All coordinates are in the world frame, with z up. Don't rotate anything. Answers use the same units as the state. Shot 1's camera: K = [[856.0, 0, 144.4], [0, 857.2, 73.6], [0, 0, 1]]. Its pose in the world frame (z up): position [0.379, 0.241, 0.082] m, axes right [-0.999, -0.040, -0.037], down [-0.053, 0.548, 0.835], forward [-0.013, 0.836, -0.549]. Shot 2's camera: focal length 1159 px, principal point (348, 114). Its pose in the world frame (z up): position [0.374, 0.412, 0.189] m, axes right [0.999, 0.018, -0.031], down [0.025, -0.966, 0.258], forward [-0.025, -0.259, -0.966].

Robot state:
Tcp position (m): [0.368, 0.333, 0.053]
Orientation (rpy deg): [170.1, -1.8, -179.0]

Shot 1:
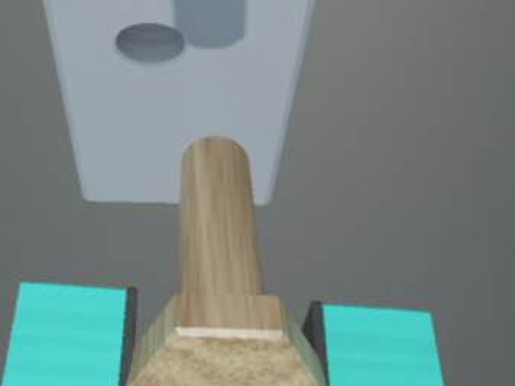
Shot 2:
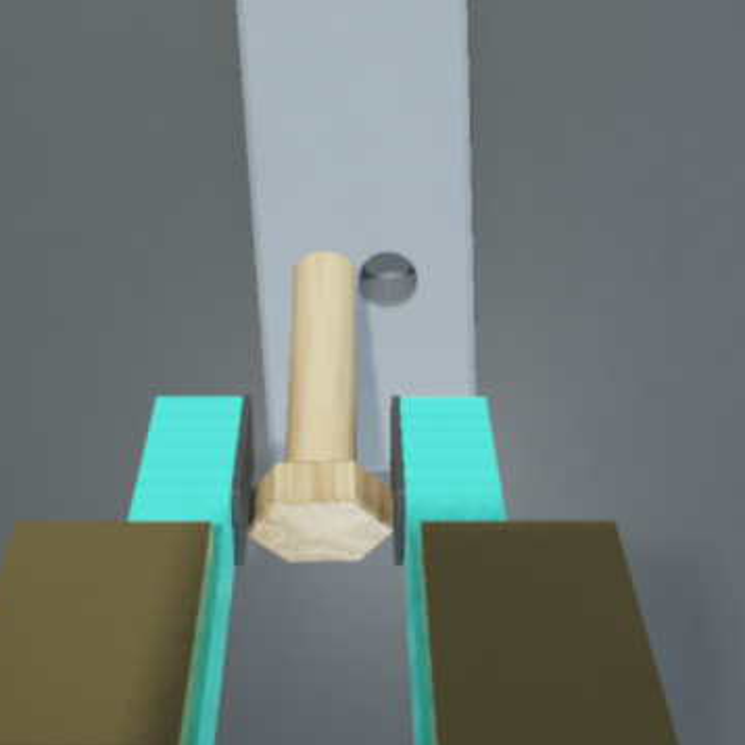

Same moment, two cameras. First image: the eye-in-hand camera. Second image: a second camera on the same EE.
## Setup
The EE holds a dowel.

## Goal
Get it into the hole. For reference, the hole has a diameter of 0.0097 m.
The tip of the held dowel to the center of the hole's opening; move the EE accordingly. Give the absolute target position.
[0.378, 0.325, 0.040]

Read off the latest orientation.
[170.1, -1.8, -179.0]
